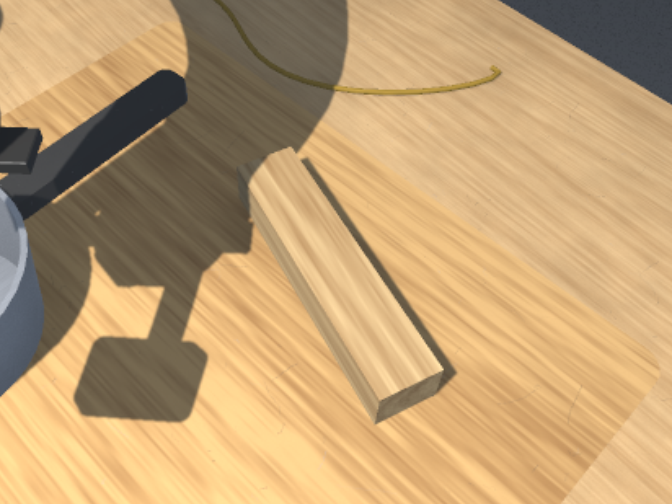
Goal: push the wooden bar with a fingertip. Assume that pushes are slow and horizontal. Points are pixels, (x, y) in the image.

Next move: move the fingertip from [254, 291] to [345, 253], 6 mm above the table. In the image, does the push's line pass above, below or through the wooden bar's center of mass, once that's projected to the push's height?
Above it

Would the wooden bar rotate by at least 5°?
Yes
